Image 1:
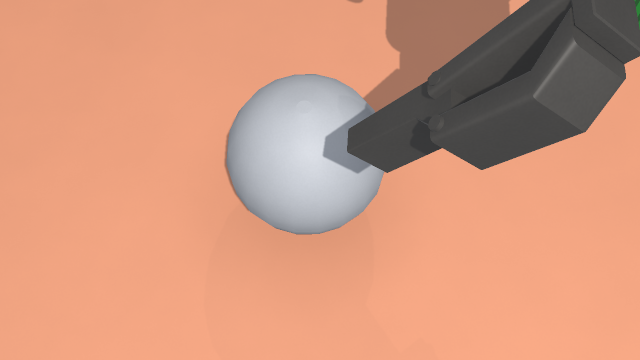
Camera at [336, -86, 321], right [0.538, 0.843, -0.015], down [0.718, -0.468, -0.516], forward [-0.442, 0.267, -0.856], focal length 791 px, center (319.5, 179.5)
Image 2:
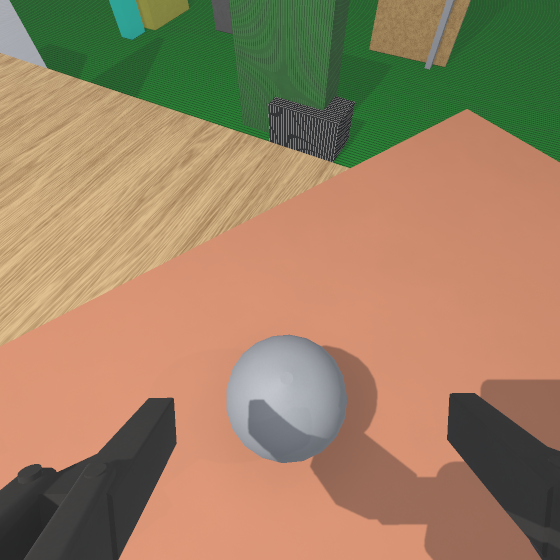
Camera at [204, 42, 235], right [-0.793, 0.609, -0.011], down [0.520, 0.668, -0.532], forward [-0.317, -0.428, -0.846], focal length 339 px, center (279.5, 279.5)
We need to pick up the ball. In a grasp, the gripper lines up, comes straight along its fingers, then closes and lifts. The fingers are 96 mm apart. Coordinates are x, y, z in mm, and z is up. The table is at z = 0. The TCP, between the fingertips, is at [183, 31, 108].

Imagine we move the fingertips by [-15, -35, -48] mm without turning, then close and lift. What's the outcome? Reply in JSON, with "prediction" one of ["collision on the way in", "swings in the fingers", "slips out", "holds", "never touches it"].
{"prediction": "slips out"}
